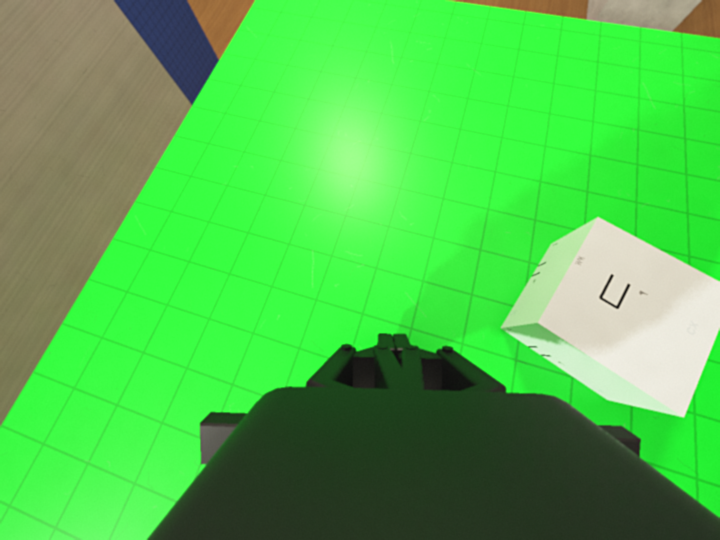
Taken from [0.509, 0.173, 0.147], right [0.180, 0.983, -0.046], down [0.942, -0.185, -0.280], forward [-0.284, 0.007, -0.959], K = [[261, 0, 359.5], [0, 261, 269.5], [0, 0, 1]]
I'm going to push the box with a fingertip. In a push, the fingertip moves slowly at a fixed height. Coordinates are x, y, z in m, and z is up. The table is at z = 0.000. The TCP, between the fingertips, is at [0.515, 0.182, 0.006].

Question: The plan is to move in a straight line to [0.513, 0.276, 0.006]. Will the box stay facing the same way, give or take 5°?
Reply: Yes.
